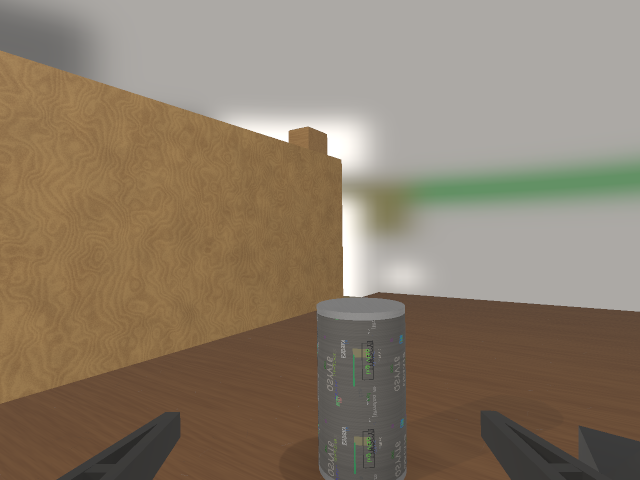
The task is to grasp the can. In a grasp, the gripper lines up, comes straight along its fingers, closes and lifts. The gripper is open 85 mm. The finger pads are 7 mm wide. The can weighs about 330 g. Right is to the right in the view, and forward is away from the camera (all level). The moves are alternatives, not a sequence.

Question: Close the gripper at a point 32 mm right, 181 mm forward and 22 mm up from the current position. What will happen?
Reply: The fingers miss it, and close on air.

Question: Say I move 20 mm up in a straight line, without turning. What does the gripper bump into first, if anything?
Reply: Nothing

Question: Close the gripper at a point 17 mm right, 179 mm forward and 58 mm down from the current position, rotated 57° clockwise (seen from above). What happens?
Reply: It's held firmly, and lifts cleanly.

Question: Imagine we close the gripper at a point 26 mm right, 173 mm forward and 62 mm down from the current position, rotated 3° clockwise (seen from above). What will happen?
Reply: It's held firmly, and lifts cleanly.

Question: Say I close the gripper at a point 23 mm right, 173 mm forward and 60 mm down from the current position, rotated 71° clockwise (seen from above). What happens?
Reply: It's held firmly, and lifts cleanly.

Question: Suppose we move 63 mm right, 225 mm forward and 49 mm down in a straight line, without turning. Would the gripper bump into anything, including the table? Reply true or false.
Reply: true
